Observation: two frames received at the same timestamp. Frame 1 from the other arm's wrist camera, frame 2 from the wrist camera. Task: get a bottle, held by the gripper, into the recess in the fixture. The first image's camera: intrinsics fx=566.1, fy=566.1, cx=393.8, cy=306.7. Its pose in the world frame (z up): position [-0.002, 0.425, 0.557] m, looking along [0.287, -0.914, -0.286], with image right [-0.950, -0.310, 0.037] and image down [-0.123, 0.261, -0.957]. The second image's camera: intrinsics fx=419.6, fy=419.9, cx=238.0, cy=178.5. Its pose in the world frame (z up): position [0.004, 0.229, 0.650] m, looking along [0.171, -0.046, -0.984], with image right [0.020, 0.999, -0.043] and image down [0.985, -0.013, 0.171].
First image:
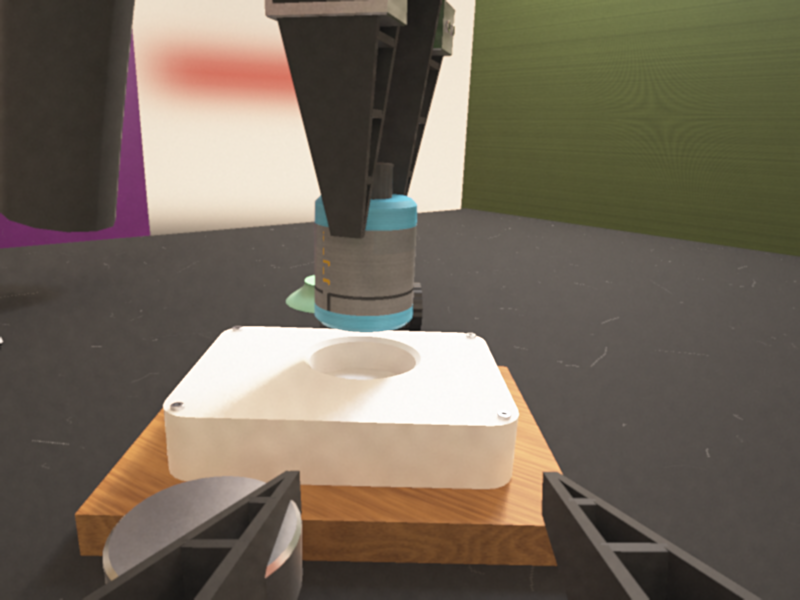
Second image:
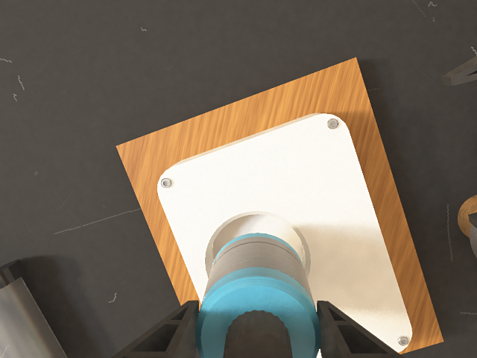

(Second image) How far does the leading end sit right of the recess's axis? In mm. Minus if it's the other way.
0
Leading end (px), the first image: (363, 318)
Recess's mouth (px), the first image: (362, 355)
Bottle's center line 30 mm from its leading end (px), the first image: (365, 242)
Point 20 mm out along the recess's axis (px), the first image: (363, 307)
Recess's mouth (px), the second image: (257, 262)
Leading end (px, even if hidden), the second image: (257, 276)
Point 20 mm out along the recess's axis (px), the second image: (257, 281)
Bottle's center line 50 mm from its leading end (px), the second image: (257, 346)
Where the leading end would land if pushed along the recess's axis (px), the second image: (257, 262)
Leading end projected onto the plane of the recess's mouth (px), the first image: (362, 355)
